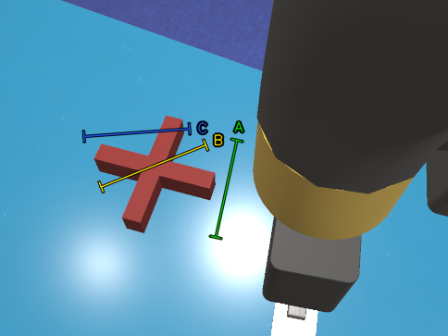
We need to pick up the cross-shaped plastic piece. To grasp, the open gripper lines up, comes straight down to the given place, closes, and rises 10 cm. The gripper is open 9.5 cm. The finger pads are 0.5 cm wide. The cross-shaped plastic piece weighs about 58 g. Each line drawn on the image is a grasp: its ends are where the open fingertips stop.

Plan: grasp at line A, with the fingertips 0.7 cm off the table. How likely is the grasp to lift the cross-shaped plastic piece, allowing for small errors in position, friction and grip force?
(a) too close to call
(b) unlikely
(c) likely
b
